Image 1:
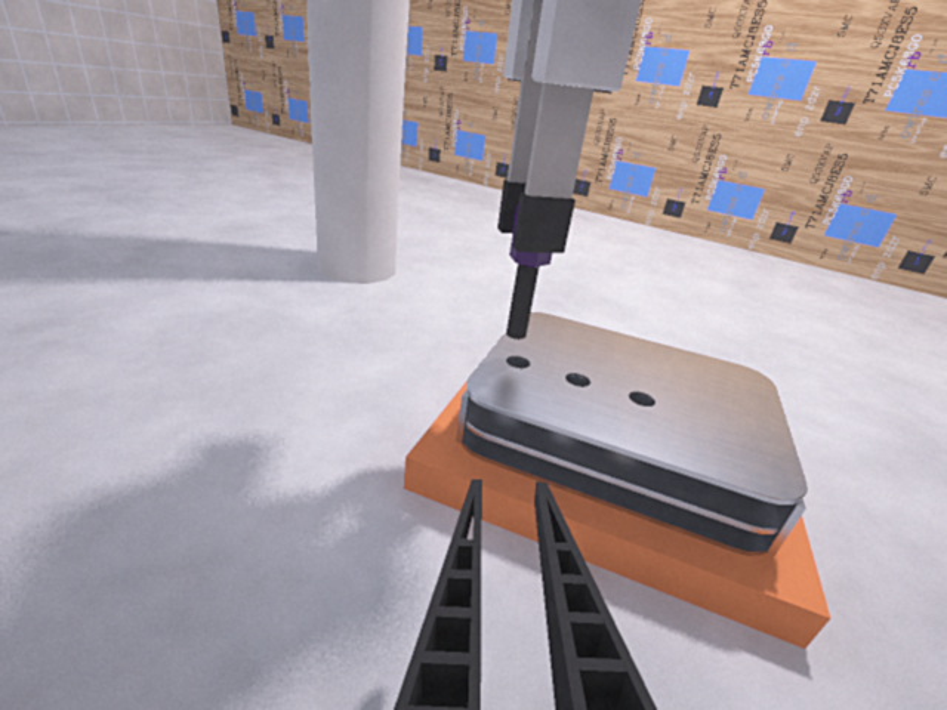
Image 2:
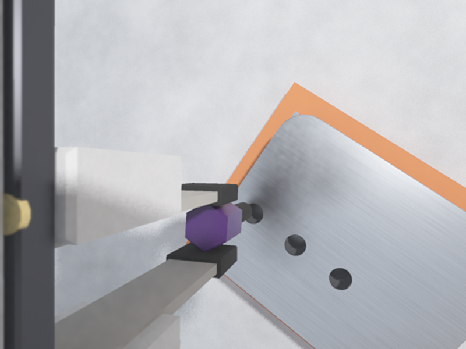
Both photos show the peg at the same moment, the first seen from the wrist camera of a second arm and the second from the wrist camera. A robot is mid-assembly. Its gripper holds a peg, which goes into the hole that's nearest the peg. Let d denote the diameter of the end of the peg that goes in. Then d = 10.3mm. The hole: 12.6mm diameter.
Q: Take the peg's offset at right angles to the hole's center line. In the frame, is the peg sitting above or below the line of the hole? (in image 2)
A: Above
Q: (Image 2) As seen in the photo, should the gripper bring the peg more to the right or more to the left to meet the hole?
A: It should bring it more to the right.
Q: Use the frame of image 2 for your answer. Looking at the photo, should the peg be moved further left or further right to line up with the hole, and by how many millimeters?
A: Further right, 2.6 mm
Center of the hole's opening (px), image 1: (518, 362)
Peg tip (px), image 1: (515, 335)
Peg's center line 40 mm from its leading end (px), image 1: (530, 256)
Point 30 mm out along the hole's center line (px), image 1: (528, 307)
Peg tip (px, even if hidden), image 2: (243, 211)
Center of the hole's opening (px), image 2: (253, 213)
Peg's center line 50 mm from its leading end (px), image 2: (215, 223)
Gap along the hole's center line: 13.4 mm
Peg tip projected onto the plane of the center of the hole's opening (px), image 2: (248, 208)
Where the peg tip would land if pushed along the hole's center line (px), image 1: (511, 358)
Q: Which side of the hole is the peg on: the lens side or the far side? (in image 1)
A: the far side
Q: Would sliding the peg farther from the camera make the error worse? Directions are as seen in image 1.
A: Yes
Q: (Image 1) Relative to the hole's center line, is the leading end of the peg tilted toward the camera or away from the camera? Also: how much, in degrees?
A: Toward, 1°
